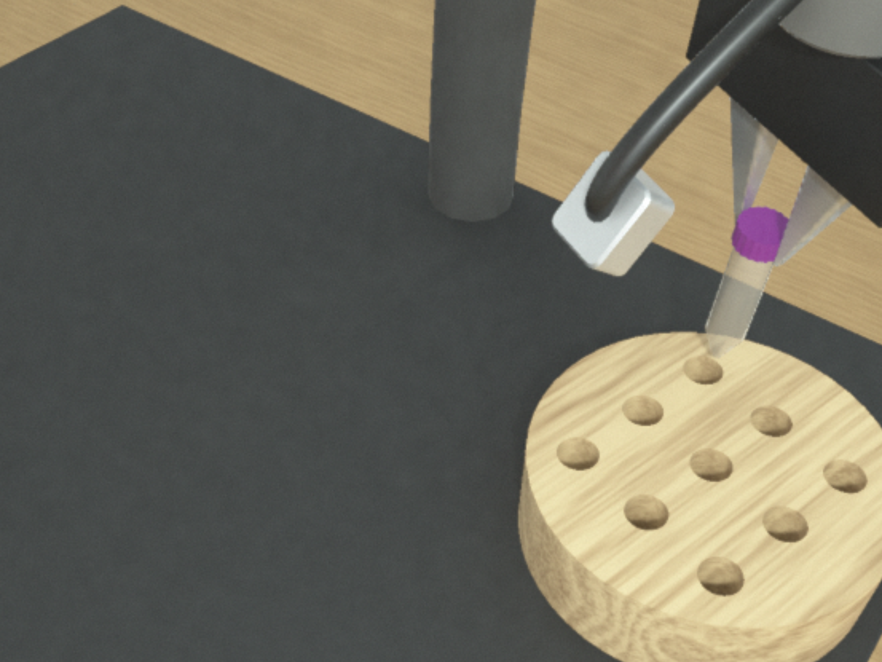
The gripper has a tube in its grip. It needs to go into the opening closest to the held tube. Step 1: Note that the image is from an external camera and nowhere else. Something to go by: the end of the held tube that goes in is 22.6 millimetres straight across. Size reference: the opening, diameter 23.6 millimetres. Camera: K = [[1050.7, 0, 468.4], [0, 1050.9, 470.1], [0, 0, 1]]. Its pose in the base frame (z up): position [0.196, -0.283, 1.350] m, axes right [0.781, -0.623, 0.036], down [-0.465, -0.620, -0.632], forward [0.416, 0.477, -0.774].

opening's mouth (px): (703, 370)
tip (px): (716, 354)
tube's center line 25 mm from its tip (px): (727, 325)
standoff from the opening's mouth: 8.6 mm
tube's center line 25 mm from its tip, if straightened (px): (726, 322)
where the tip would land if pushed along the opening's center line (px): (713, 365)
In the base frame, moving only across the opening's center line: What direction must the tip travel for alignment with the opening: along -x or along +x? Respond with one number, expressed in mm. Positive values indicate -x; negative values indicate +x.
7.9
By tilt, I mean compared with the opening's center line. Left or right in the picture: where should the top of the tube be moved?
Left
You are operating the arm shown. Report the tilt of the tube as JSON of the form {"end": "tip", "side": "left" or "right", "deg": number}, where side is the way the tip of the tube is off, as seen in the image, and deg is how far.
{"end": "tip", "side": "left", "deg": 2}
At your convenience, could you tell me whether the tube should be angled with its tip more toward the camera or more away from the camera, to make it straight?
Toward
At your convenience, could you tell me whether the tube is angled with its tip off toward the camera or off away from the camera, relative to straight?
Away
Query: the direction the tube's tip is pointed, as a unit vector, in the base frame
[0.04, 0.08, -1.00]
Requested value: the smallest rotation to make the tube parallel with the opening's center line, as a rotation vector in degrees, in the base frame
[-4, 2, 0]
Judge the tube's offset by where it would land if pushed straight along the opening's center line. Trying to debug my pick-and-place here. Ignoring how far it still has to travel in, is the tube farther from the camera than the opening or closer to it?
Farther
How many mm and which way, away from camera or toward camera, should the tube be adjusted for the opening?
6.4 mm toward the camera.
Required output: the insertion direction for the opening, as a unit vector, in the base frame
[0.00, 0.00, -1.00]
